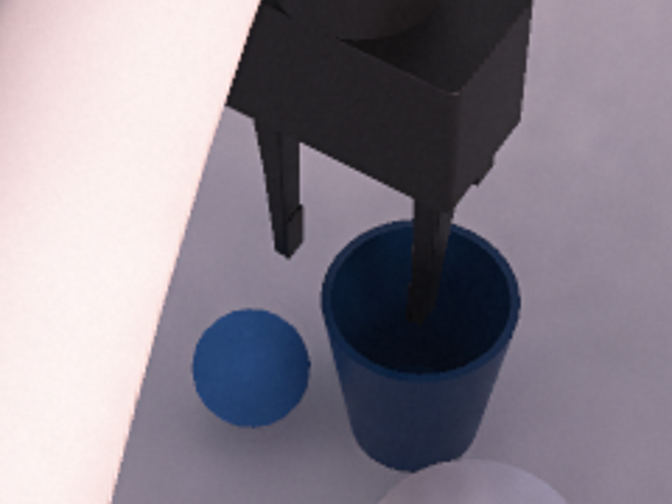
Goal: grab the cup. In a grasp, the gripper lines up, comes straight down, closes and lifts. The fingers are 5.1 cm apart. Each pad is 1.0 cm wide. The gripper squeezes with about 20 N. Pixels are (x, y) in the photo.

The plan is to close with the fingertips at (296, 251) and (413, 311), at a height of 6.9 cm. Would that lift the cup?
Yes
